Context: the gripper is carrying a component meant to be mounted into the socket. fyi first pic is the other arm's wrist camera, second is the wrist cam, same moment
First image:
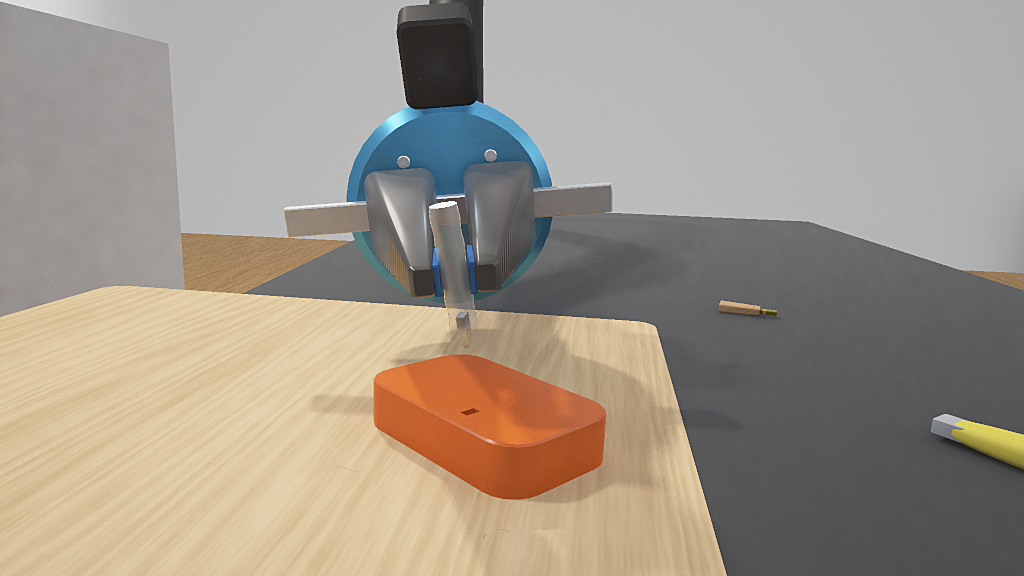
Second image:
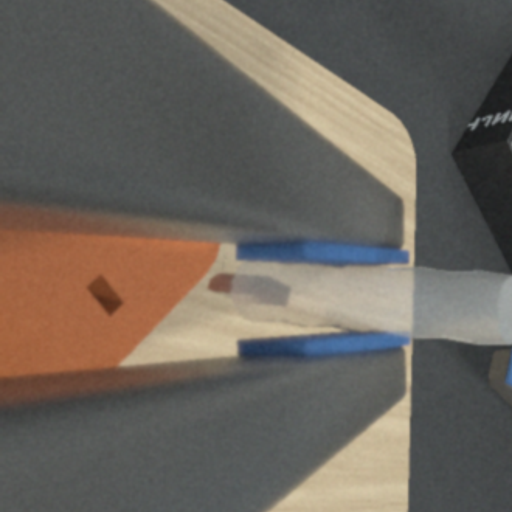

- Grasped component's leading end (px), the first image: (467, 346)
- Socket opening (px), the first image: (470, 411)
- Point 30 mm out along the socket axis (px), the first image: (473, 307)
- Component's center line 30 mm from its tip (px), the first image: (448, 240)
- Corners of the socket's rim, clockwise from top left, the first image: (460, 412), (473, 408), (480, 411), (466, 415)
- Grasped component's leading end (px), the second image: (214, 286)
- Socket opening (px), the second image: (105, 295)
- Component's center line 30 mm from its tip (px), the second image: (432, 303)
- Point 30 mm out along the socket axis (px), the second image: (280, 264)
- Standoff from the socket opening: 19.2 mm
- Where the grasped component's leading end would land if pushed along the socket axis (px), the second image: (107, 304)
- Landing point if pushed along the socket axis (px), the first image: (465, 412)
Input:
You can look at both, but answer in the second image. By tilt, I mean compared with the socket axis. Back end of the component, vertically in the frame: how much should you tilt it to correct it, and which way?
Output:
11°, up
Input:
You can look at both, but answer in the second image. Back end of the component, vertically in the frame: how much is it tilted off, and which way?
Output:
11°, down
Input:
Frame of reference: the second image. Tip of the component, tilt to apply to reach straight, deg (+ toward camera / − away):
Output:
-3°
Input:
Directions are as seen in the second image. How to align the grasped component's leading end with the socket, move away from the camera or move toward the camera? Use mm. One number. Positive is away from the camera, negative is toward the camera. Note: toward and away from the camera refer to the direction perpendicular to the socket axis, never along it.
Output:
0.0
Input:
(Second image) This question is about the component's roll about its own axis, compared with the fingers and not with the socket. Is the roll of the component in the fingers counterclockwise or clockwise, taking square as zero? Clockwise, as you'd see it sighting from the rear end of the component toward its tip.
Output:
Clockwise
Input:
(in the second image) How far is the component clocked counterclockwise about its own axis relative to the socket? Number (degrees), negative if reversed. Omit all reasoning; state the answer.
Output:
+35
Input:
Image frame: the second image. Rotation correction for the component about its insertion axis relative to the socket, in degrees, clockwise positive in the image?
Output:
+35
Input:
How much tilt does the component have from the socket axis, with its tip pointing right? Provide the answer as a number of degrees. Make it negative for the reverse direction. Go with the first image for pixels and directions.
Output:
+10
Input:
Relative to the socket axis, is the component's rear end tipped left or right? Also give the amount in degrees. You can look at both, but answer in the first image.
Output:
Left, 10°
